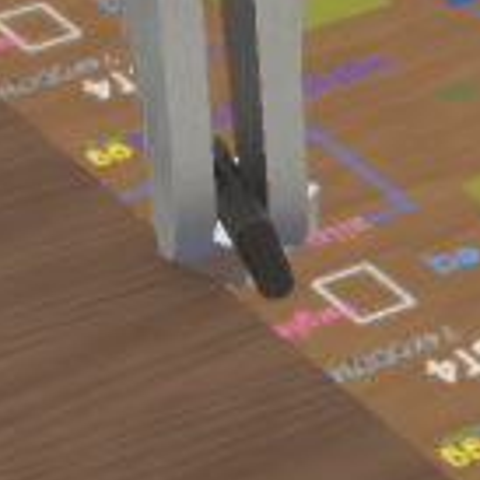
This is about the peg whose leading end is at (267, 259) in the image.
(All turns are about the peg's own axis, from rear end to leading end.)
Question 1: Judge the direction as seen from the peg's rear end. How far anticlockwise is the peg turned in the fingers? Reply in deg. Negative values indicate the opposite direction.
-18
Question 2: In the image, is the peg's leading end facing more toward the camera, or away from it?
Toward
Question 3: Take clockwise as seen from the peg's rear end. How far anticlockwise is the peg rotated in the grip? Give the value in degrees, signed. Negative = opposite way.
-18
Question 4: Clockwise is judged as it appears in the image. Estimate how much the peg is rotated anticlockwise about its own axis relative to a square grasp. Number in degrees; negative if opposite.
18
